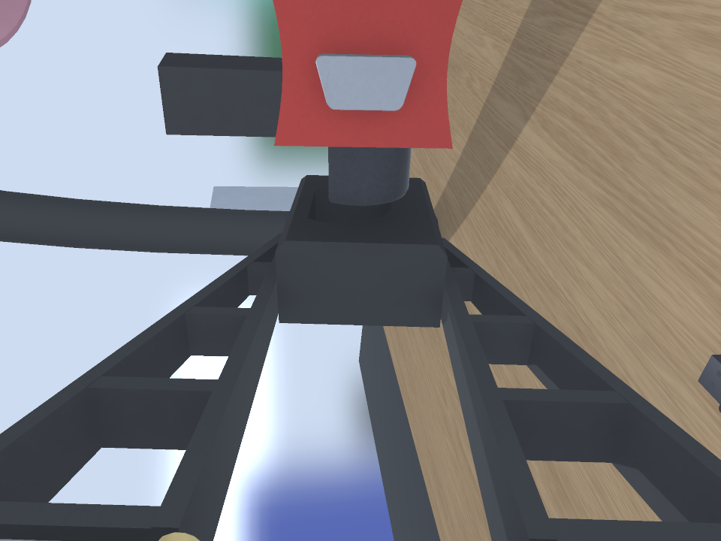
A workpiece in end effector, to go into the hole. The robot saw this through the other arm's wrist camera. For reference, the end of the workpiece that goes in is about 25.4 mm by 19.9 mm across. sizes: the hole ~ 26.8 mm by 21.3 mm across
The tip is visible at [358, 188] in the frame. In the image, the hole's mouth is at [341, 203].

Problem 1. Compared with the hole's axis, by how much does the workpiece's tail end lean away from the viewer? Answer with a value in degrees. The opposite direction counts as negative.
0

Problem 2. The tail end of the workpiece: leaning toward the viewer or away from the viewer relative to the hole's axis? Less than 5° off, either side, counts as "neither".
neither

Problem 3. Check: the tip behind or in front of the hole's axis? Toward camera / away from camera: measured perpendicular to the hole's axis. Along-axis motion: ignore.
In front

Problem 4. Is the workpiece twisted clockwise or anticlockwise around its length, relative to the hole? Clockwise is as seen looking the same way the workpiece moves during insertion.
Anticlockwise

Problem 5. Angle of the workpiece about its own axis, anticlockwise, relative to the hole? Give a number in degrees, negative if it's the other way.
2

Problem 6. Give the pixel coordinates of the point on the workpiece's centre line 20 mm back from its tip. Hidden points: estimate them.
[360, 107]

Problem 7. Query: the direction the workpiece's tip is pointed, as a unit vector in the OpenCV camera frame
[-0.02, 0.89, 0.46]

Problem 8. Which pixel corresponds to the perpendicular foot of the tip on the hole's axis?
[341, 184]

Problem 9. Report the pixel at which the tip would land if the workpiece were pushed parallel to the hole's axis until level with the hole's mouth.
[357, 208]
